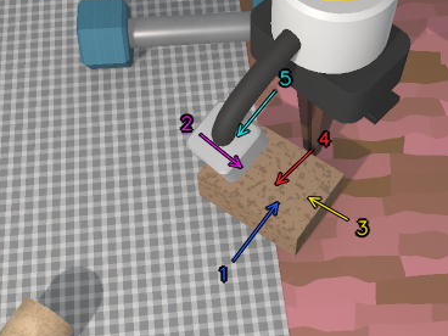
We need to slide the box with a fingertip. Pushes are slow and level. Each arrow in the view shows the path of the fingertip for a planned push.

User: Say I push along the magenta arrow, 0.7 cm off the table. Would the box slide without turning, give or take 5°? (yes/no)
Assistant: yes
